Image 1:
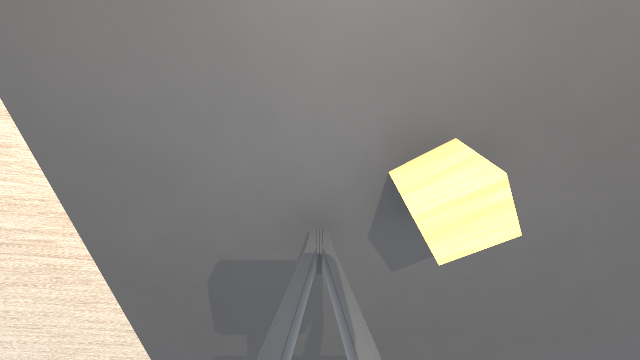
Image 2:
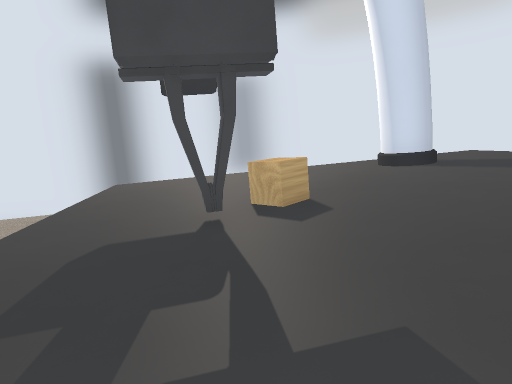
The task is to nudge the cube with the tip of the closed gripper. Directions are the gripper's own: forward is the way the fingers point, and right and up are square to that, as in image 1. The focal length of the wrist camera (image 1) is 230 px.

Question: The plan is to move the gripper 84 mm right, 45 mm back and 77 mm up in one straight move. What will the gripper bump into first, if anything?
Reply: The cube

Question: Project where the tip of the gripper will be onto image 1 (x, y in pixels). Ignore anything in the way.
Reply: [562, 170]

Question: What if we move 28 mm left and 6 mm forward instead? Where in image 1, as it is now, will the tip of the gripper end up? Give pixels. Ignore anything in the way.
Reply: [280, 232]
